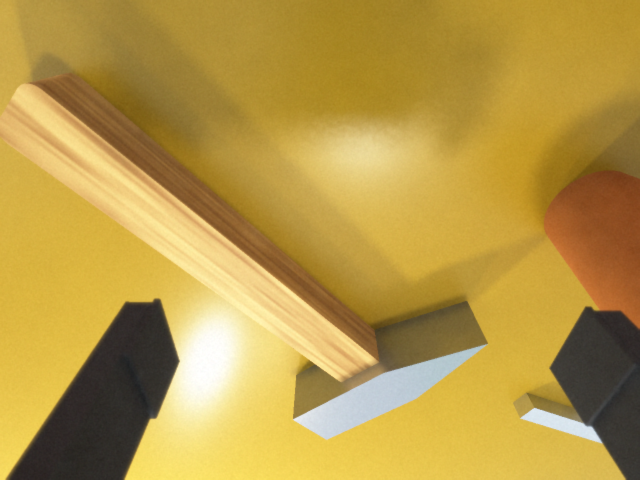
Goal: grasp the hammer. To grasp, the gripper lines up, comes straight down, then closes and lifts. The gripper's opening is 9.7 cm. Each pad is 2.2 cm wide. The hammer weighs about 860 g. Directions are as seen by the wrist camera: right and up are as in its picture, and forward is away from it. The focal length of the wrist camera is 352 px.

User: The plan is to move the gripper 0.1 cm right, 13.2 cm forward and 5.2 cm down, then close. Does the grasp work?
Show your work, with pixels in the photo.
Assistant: Open fingertips: [262, 359] and [417, 362]
Their height above the table: 1.3 cm
Way in: a finger hits the hammer at [430, 377].
Answer: No.
